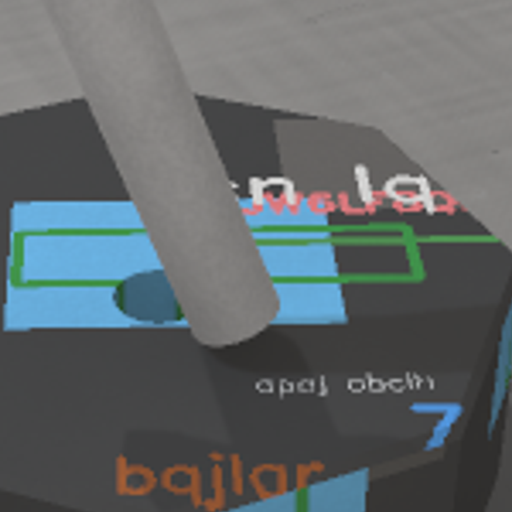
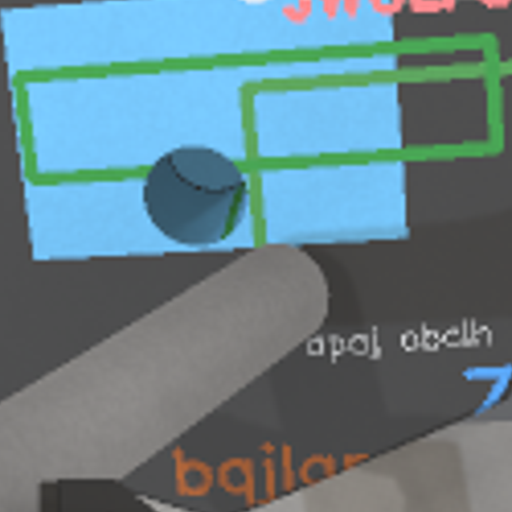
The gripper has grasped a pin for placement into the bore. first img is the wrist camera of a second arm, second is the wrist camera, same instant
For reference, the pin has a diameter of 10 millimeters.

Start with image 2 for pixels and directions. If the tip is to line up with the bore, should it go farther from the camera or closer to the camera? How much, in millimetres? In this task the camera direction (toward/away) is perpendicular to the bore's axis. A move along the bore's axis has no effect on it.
6 mm closer
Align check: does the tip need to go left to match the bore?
yes
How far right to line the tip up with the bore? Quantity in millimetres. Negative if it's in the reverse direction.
-11
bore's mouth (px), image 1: (158, 296)
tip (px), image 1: (236, 316)
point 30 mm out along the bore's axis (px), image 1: (158, 60)
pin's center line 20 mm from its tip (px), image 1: (168, 162)
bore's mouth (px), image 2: (195, 196)
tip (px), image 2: (281, 292)
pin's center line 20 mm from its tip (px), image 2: (184, 359)
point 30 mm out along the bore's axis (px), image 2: (153, 312)
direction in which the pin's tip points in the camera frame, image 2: [0.54, -0.19, 0.82]
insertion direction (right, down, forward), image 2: [0.20, -0.25, 0.95]
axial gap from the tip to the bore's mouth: 4 mm
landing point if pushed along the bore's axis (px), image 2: (284, 279)
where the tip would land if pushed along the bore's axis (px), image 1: (235, 344)
